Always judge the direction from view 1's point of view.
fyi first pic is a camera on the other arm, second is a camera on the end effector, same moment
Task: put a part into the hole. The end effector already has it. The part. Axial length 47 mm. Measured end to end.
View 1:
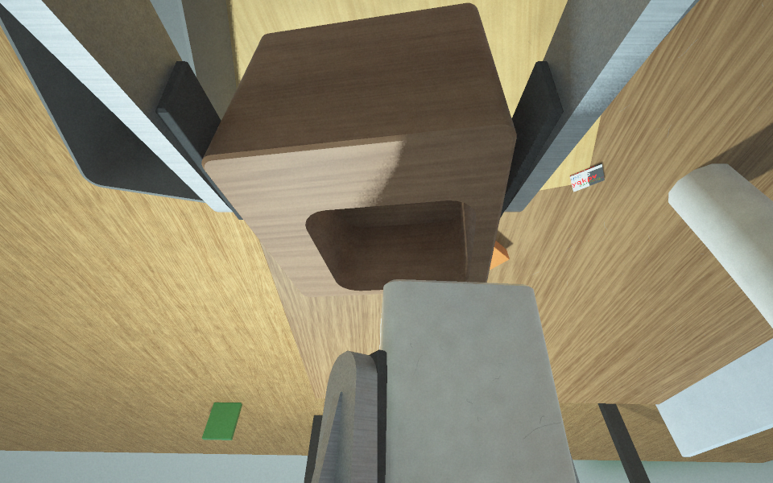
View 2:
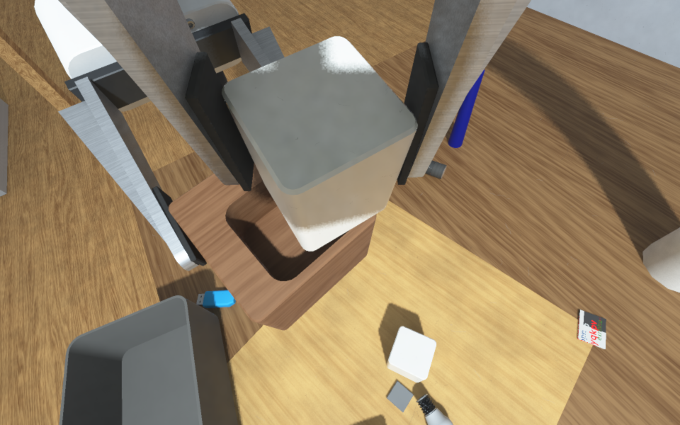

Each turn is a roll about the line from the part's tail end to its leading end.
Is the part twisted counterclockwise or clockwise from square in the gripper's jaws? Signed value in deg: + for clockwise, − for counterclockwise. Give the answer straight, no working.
-29.9

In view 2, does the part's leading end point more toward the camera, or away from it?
away

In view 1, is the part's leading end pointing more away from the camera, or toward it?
away

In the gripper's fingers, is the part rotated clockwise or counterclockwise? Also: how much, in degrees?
29.9° counterclockwise
